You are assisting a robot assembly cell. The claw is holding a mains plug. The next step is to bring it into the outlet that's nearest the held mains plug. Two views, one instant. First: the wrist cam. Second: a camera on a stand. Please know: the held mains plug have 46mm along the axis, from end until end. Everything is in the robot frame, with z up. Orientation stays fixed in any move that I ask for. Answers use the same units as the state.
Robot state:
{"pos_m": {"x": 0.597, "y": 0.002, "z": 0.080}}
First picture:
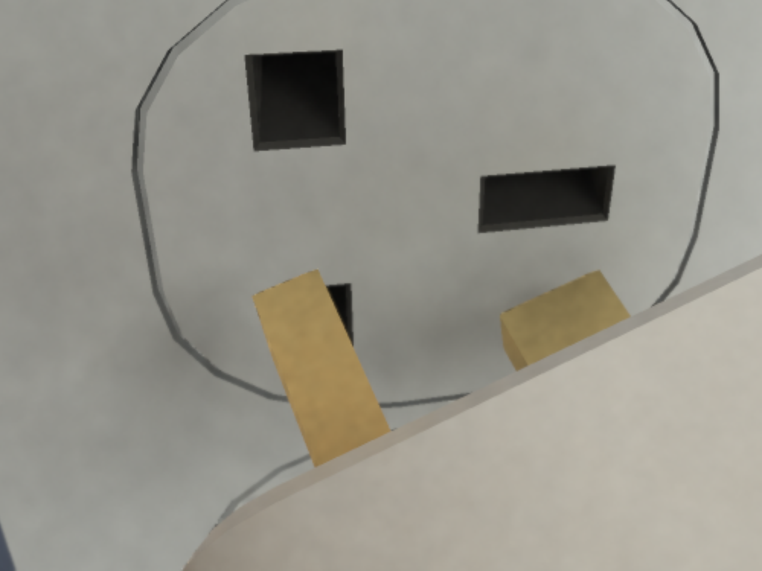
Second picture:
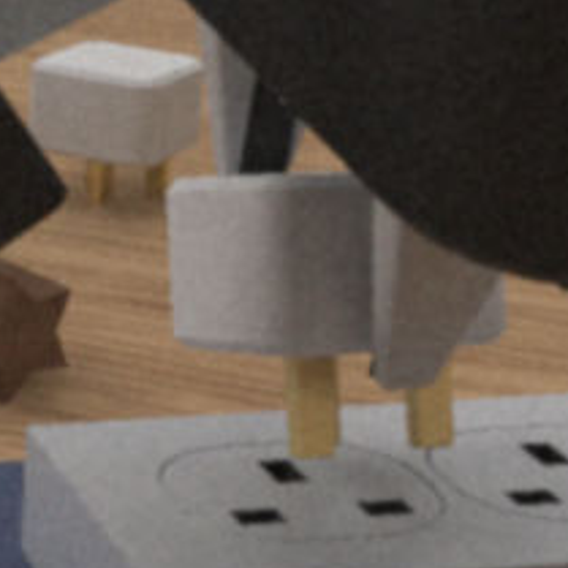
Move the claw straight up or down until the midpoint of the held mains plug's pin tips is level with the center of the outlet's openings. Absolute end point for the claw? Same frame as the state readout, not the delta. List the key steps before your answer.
Now at {"x": 0.597, "y": 0.002, "z": 0.080}
Move by {"x": 0.000, "y": 0.000, "z": -0.007}
x: 0.597 + 0.000 = 0.597
y: 0.002 + 0.000 = 0.002
z: 0.080 - 0.007 = 0.073
Answer: {"x": 0.597, "y": 0.002, "z": 0.073}
